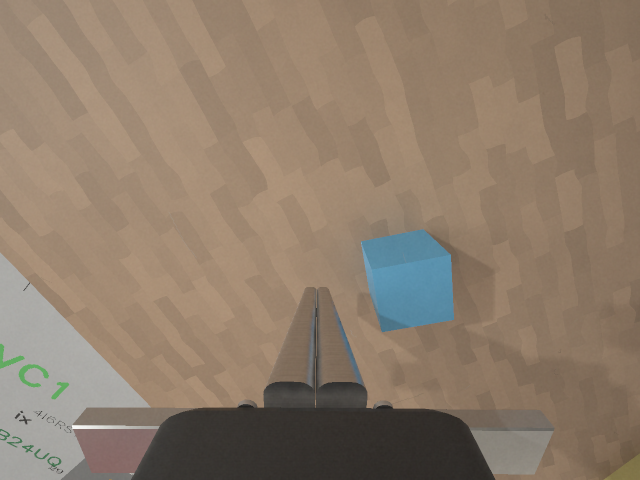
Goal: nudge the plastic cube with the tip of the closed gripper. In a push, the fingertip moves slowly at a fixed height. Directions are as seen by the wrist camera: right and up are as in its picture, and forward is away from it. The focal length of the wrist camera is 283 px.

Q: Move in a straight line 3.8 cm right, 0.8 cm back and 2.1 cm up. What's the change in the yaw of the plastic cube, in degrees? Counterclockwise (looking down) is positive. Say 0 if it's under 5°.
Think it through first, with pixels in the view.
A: The push goes from [316, 300] to [396, 259].
In the view, it goes mostly right.
The center of mass is at [403, 277]. Projected to the push's height, it's at [408, 284].
The push's line passes above the center of mass.
Pushing right, above the center of mass, turns it clockwise.
Answer: -35

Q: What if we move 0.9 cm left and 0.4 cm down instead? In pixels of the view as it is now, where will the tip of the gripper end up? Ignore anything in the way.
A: [298, 308]

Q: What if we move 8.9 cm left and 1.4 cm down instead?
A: [142, 326]

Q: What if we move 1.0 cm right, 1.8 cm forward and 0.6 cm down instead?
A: [334, 304]

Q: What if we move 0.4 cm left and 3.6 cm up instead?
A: [308, 228]
